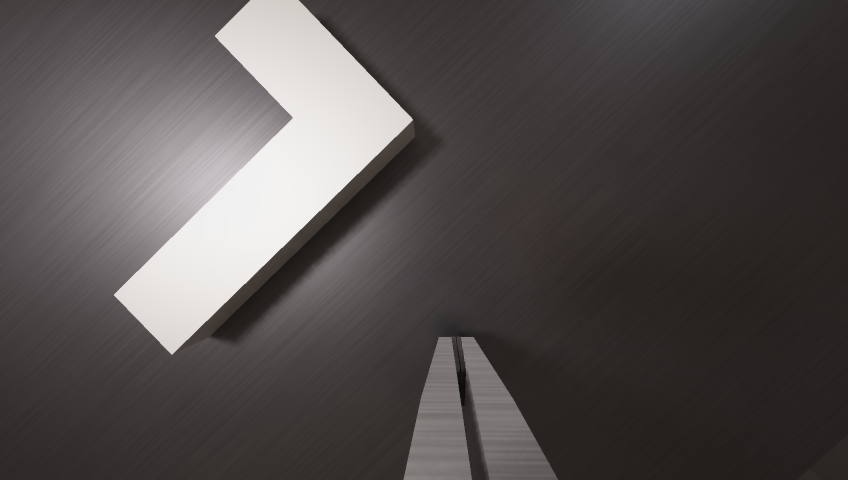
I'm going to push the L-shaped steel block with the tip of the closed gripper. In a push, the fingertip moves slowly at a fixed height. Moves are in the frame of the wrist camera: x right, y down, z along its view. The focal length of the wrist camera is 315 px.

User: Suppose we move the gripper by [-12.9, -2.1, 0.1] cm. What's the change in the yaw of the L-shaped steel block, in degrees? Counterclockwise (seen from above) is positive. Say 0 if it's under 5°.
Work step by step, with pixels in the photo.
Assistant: The push goes from [455, 352] to [105, 295].
In the photo, it goes mostly left.
The center of mass is at [280, 173].
The push's line passes below the center of mass.
Pushing left, below the center of mass, turns it clockwise.
Answer: -23
